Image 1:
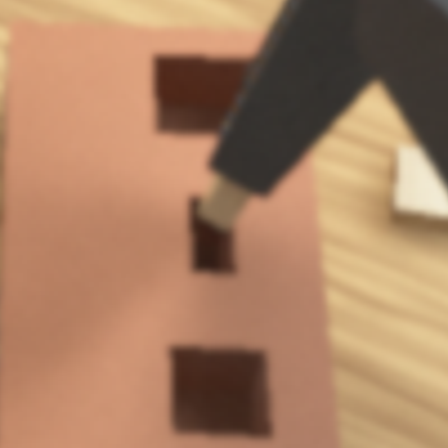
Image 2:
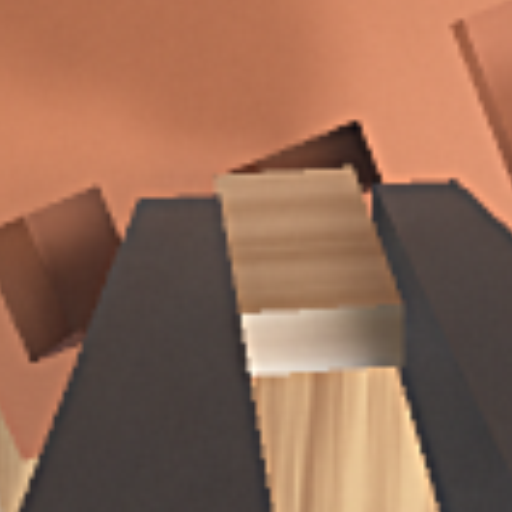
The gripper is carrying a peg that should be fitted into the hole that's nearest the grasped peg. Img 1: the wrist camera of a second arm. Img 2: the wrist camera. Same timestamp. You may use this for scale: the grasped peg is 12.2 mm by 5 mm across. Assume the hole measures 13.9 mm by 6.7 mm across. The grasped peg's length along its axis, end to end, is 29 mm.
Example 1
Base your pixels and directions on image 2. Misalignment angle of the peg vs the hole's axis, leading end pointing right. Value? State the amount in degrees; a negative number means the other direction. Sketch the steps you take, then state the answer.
Leading end at (283, 198)
20 mm back along its center line: (306, 291)
If it were straight, that would be at (235, 235)
The difference has a component of 68.5 px right
At about 12.8 px/mm, that's 68.5 / 12.8 = 5.4 mm
Its tail end leans asin(5.4 / 20) = 16° that way, so its leading end points left
=> -16
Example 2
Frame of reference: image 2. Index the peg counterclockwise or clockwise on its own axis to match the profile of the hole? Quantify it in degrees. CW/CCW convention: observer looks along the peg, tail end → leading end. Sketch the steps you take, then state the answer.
Across its leading end, its midline runs from (214, 202) to (352, 194)
Matched to the hole, that would run from (220, 226) to (347, 170)
So it's rolled about 22° clockwise
=> counterclockwise, 22°
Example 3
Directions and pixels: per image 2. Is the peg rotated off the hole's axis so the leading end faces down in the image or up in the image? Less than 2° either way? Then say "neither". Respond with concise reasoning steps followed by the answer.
Leading end at (283, 198)
20 mm back along its center line: (306, 291)
If it were straight, that would be at (235, 235)
The difference has a component of 56.5 px down in the image
At about 12.81 px/mm, that's 56.5 / 12.81 = 4.4 mm
Its tail end leans asin(4.4 / 20) = 13° that way, so its leading end points up in the image
=> up
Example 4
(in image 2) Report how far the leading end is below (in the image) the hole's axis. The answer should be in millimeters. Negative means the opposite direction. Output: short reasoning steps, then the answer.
Leading end at (283, 198), hole at (303, 180)
Gap along the axis ≈ 10.5 mm
Pushed straight in, it lands at (304, 182)
Its miss has a component of 2.5 px down in the image
Scale that way ≈ 10.57 px/mm
Offset = 2.5 / 10.57 = 0.2 mm
=> 0.2
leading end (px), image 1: (223, 196)
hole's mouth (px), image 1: (211, 234)
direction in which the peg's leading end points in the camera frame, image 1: [-0.30, 0.66, 0.69]
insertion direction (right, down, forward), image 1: [0.02, 0.58, 0.82]
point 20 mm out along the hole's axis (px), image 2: (261, 211)
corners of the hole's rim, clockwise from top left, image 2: (223, 174), (358, 119), (385, 186), (250, 239)
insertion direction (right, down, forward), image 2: [0.24, -0.23, 0.95]
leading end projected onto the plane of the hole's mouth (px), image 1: (213, 234)
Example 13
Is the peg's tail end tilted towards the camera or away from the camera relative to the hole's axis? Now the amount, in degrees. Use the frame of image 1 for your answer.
away, 14°
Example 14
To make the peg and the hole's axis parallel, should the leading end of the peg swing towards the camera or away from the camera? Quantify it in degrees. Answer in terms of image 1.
away, 14°
